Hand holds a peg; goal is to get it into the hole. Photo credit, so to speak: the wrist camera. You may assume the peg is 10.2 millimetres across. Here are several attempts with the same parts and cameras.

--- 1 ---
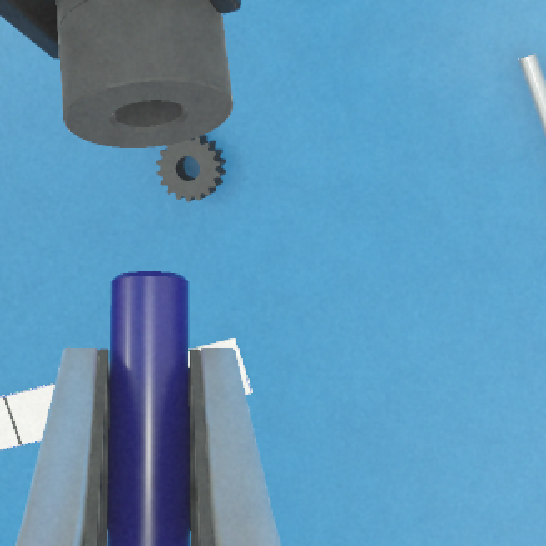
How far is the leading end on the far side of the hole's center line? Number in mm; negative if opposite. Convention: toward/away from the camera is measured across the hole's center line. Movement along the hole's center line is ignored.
-12

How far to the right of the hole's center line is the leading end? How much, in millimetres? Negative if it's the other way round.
-2

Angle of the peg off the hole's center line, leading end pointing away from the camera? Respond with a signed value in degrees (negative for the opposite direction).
-5

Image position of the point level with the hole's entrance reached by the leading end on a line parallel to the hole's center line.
(132, 84)

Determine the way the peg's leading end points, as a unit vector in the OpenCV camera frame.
[0.00, -0.97, 0.25]

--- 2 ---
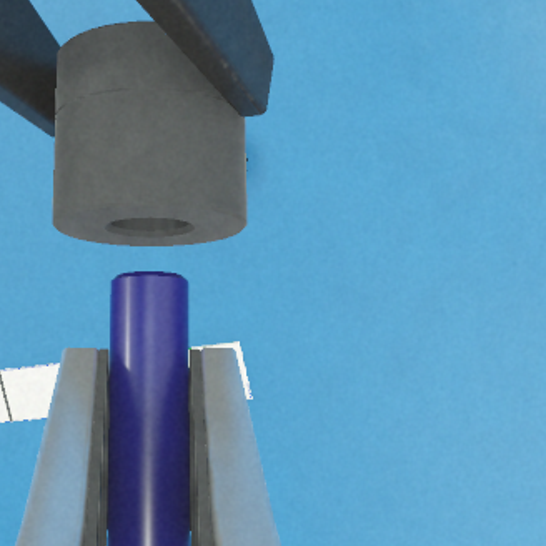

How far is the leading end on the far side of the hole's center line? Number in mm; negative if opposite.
0

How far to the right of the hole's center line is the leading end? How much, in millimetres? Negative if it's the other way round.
0

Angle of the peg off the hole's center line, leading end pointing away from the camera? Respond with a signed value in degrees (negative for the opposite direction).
0

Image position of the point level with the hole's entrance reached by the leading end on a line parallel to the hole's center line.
(149, 228)

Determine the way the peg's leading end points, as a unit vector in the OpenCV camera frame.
[0.00, -0.97, 0.26]

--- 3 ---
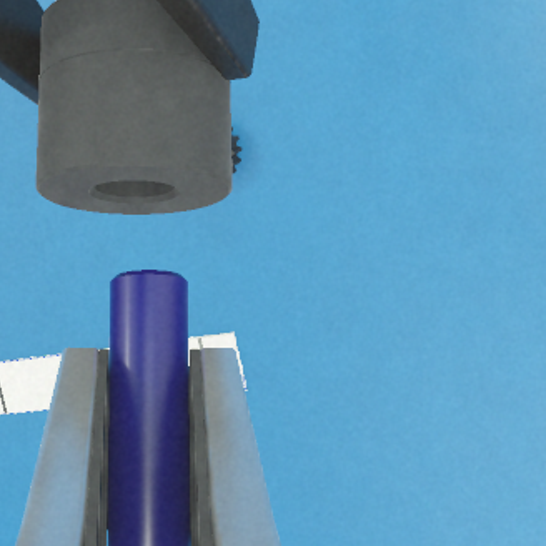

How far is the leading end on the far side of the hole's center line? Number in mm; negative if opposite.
3

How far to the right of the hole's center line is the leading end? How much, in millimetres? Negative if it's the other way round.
2

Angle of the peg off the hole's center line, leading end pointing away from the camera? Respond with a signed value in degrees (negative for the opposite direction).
2

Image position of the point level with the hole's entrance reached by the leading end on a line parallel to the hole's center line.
(149, 198)

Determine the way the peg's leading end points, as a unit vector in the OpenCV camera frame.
[-0.01, -0.96, 0.29]

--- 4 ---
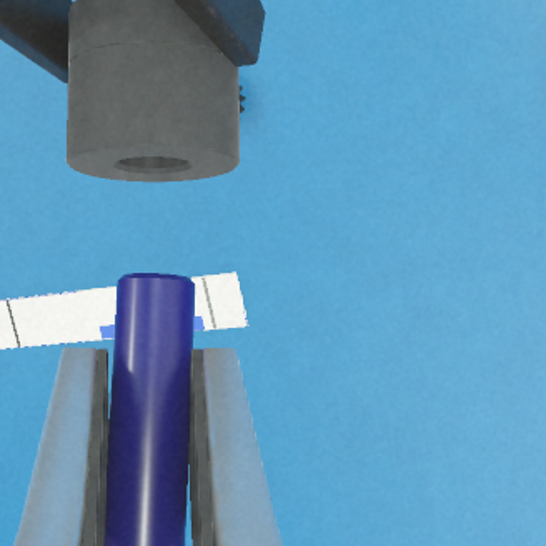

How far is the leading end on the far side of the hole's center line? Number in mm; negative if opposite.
-15

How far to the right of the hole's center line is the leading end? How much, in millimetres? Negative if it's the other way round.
1

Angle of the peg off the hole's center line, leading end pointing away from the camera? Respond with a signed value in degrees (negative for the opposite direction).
1

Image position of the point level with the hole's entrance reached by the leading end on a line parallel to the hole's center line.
(157, 141)

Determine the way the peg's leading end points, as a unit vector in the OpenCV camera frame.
[0.05, -0.98, 0.21]

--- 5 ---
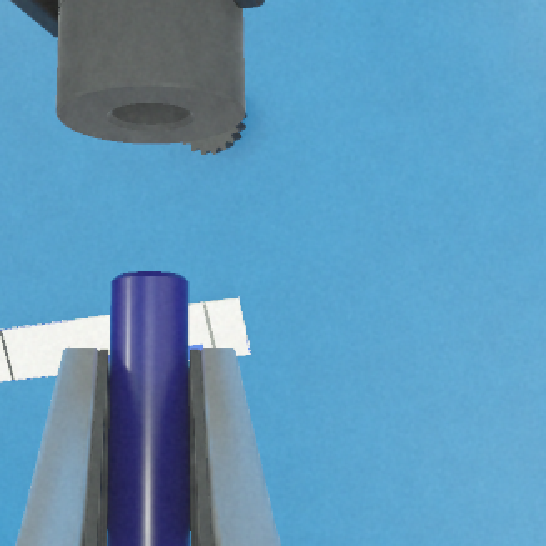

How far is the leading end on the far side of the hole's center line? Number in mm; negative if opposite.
0

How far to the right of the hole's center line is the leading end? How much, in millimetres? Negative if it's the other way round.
0

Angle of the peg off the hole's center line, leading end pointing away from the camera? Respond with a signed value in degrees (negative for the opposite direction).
0

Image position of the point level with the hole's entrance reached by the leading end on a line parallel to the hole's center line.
(150, 117)

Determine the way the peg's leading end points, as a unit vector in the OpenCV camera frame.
[0.00, -0.97, 0.25]

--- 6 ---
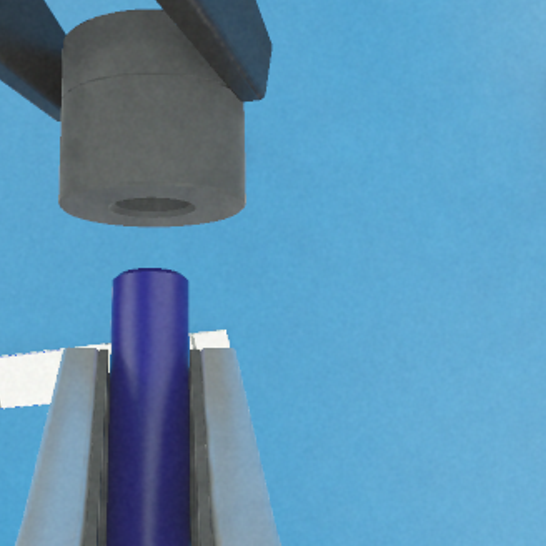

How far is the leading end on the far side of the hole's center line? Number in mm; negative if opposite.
-3

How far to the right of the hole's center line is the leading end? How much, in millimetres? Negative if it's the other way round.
0

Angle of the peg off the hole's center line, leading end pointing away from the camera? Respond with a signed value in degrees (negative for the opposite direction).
7

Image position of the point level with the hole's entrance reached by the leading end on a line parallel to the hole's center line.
(151, 203)

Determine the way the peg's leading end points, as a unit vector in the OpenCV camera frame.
[0.00, -0.93, 0.37]

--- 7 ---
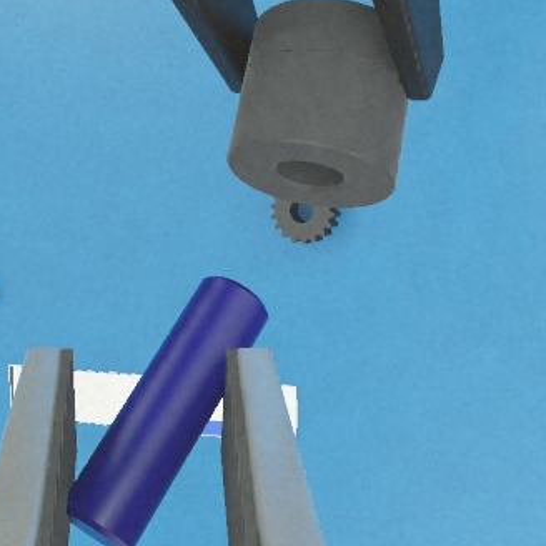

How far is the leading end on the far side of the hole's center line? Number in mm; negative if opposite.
-12

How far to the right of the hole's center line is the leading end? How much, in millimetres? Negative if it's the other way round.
-7

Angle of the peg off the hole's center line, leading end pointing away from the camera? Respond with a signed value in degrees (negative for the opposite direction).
9

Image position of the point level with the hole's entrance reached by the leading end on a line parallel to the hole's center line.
(269, 137)

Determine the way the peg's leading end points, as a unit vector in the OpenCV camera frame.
[0.51, -0.75, 0.41]

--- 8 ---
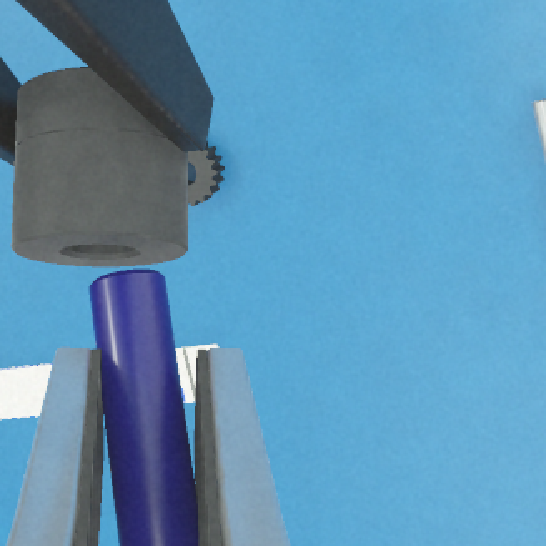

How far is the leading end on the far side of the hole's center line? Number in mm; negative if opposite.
-13

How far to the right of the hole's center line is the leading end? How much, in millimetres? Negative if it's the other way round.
4

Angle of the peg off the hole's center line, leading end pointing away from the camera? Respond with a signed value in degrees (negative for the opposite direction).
5

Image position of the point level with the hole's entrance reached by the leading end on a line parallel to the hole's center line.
(127, 234)

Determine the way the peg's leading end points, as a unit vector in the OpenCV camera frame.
[-0.14, -0.94, 0.32]
